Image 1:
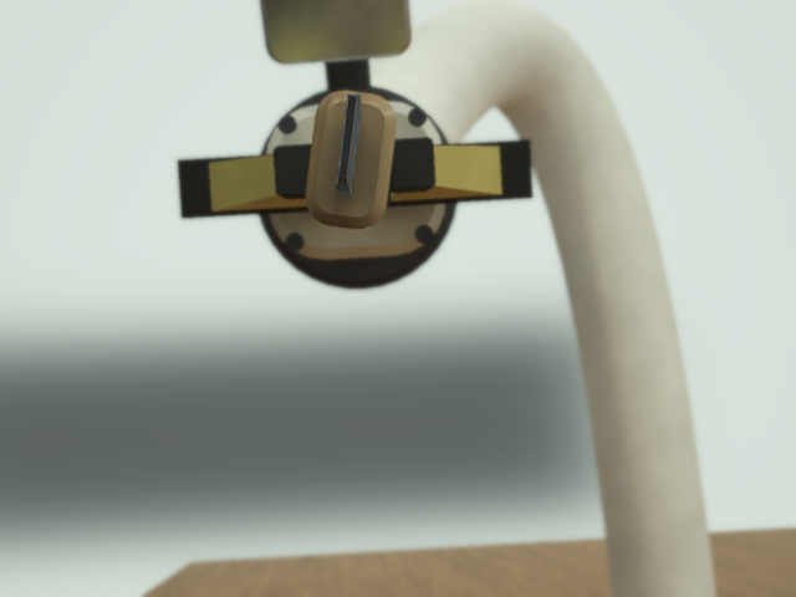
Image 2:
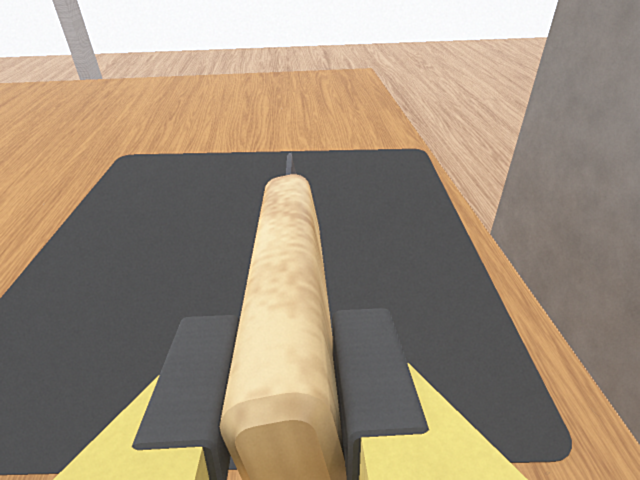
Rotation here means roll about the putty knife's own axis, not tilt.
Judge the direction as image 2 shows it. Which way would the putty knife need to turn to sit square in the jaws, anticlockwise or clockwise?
clockwise
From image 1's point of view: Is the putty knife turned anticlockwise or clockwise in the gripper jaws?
clockwise
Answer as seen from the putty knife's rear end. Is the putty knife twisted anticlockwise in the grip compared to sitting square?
yes
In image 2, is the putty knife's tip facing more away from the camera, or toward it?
away
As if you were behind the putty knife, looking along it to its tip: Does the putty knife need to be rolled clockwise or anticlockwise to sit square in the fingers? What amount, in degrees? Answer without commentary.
clockwise, 11°
